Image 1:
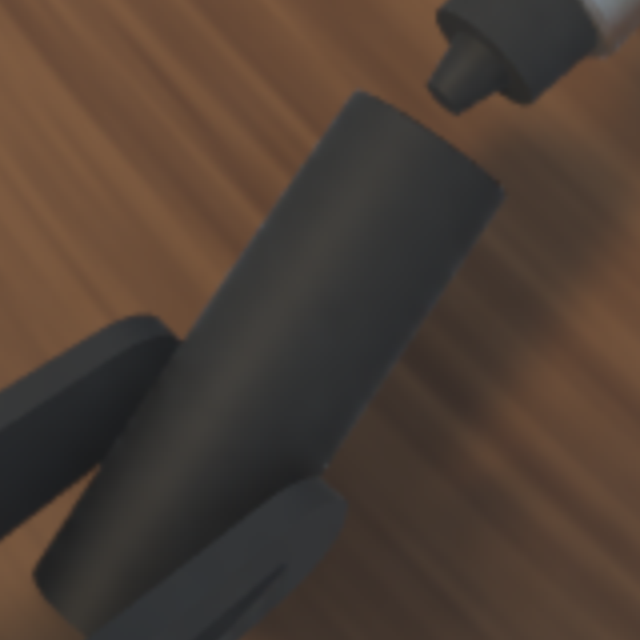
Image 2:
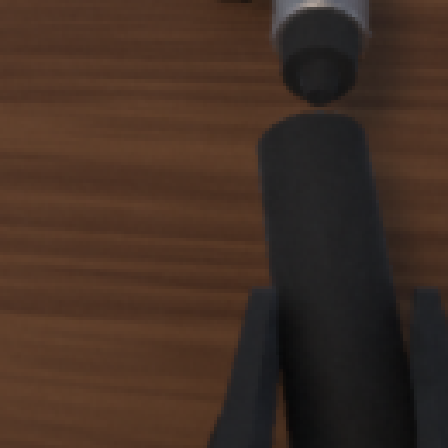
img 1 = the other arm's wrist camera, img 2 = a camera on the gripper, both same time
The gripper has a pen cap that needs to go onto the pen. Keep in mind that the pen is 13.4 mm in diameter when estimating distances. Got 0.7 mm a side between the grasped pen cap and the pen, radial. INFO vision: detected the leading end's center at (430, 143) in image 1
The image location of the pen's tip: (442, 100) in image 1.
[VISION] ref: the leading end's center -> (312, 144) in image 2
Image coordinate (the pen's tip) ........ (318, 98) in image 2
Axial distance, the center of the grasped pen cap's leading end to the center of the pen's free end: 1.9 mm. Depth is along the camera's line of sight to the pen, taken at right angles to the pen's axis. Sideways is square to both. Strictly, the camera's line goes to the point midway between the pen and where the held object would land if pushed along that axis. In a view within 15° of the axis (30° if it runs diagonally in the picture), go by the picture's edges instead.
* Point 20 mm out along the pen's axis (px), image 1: (284, 259)
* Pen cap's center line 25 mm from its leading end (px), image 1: (283, 361)
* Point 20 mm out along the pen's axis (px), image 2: (315, 195)
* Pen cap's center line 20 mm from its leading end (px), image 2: (327, 252)
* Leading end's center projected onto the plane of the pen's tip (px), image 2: (312, 136)
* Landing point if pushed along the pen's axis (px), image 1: (444, 129)

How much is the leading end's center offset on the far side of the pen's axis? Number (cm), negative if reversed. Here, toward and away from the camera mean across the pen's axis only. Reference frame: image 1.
0.8

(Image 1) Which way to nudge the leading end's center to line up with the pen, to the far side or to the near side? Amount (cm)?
0.8 cm to the near side

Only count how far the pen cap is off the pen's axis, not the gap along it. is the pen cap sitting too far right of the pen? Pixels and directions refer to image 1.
yes

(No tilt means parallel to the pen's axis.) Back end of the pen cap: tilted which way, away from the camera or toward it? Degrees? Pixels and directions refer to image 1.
Away from the camera, 4°

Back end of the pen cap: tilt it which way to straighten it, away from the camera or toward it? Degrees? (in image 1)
Toward the camera, 4°

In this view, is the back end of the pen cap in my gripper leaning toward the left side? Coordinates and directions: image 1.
No

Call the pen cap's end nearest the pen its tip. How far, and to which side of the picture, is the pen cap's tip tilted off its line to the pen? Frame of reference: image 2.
8° to the left
